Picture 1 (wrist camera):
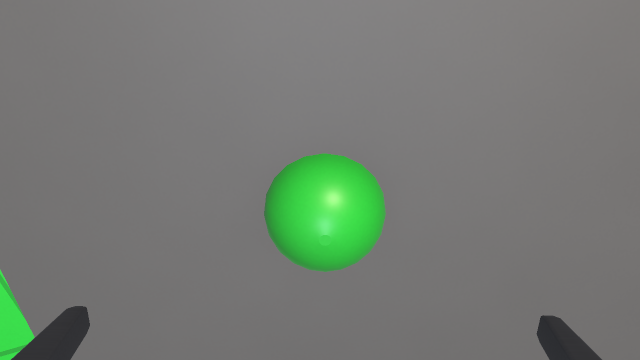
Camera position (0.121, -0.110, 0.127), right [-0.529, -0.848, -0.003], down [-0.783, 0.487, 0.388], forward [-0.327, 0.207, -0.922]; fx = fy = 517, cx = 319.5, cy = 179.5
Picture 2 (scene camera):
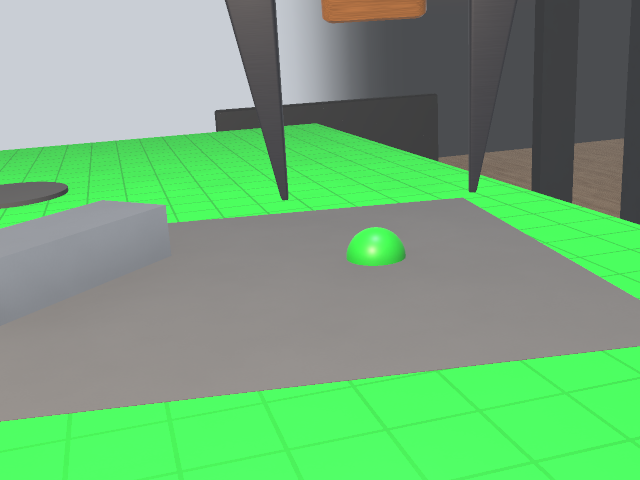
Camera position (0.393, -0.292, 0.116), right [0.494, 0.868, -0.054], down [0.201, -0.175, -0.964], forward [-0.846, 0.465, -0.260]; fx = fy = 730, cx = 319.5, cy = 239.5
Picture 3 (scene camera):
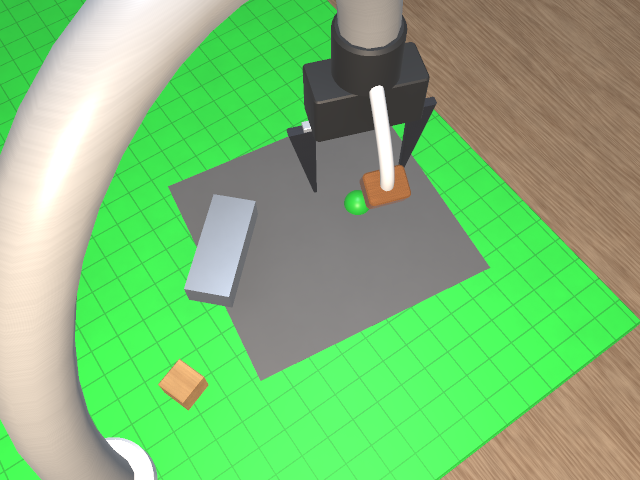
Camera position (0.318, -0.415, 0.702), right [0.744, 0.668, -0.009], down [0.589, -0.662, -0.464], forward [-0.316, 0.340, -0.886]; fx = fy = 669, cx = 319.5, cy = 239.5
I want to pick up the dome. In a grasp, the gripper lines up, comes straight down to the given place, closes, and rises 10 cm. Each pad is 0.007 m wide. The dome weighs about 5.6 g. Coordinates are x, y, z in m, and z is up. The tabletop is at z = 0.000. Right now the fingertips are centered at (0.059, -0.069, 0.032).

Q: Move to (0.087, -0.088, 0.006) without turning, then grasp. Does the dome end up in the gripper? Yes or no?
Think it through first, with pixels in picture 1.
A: Open fingertips: (114, 138) and (525, 147)
Their height above the table: 0.006 m
Way in: clear.
Between the pads: nothing. They close 0.003 m to the side of it.
Answer: No
